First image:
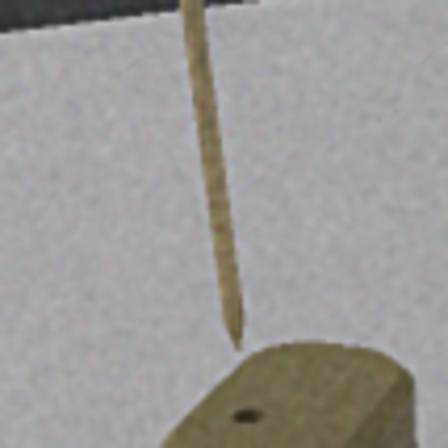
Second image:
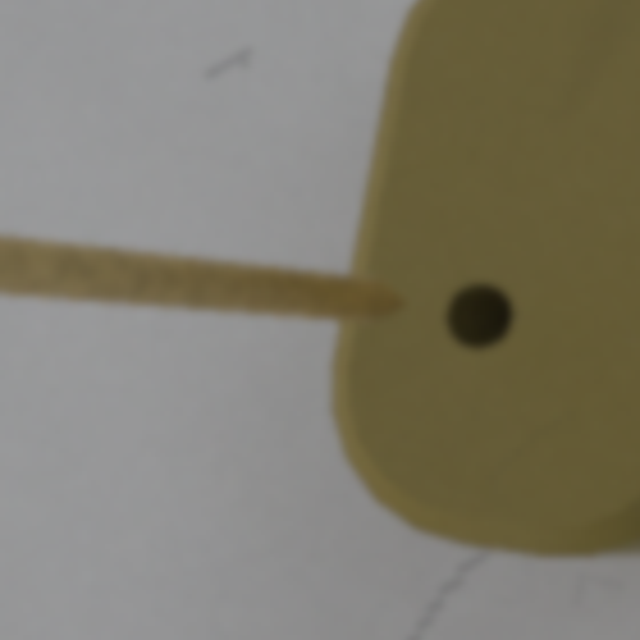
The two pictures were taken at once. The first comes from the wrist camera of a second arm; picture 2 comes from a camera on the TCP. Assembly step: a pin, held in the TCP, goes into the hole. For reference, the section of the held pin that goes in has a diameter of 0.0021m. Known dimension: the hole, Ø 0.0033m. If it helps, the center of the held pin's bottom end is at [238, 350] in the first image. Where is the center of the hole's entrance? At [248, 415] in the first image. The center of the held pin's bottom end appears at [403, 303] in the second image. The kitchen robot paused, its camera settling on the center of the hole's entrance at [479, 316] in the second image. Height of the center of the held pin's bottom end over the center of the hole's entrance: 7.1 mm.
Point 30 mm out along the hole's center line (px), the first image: [228, 127]
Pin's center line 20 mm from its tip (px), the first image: [212, 159]
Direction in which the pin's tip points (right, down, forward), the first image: [0.13, 0.93, 0.34]
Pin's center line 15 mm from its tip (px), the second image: [219, 285]
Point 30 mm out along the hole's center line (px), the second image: [143, 251]
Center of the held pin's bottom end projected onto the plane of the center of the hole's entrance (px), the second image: [467, 315]
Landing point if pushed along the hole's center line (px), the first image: [242, 415]
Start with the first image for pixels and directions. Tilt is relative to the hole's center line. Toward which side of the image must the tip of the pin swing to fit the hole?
Left
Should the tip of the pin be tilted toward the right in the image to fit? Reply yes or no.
no
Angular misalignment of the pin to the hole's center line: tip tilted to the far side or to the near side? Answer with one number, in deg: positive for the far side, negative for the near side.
1
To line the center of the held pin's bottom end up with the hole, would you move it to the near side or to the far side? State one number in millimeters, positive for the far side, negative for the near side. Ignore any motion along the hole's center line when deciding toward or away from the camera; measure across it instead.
-0.2
